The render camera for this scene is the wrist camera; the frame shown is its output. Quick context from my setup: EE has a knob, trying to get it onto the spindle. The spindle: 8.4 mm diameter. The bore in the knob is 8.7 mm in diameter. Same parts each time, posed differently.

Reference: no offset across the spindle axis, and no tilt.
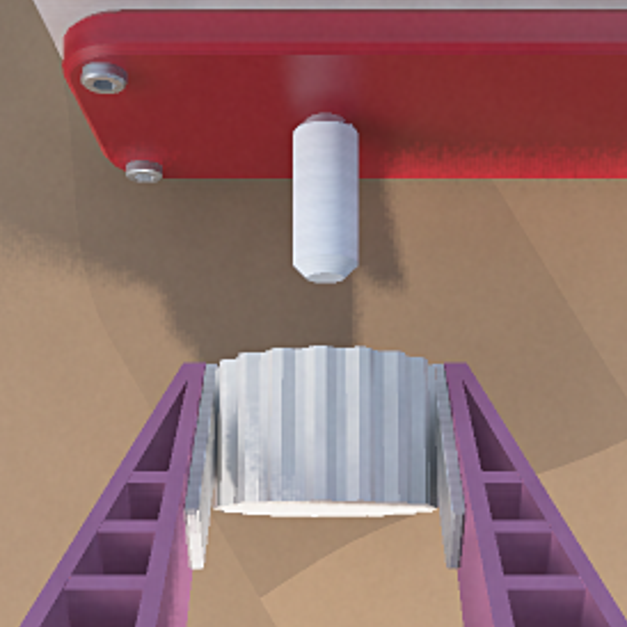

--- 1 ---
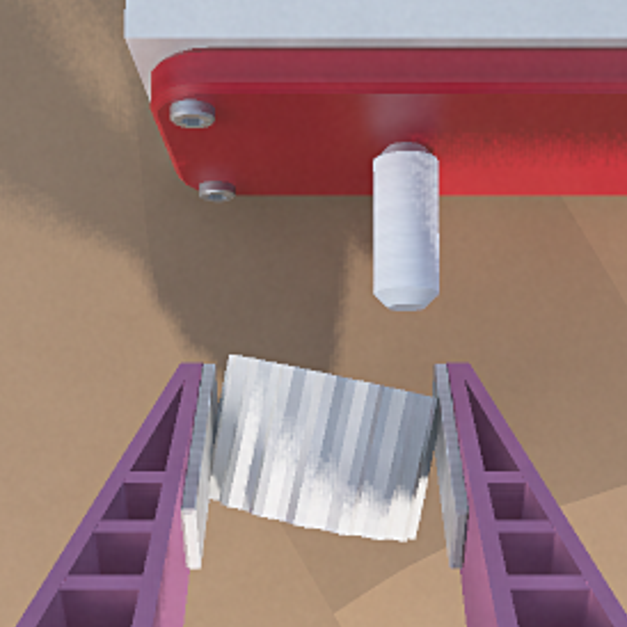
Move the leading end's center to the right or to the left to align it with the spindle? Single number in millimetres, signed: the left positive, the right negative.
-8.9
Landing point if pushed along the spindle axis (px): (337, 303)
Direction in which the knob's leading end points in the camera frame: [0.21, -0.98, -0.01]
